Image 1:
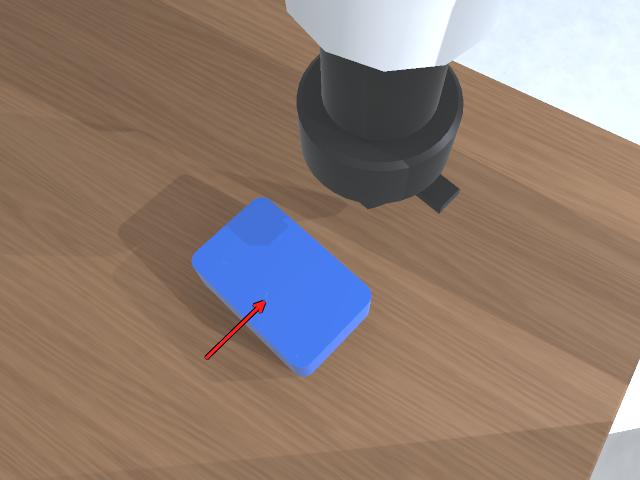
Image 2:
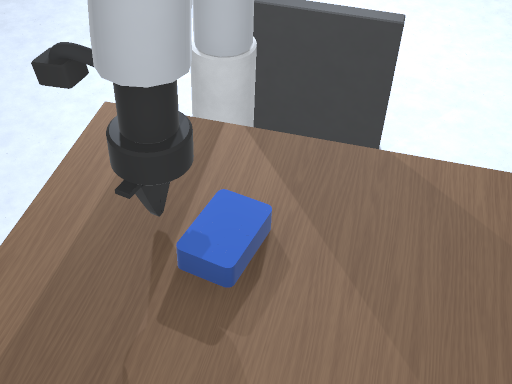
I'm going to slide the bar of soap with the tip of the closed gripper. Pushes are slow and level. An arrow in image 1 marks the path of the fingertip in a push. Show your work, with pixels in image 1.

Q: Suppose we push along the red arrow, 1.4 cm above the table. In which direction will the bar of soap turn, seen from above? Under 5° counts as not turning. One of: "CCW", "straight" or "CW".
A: Center of mass: (282, 284)
Path: (206, 357) to (263, 302)
The line of the push goes through the center of mass.
That leaves almost no lever to turn it.
Answer: straight
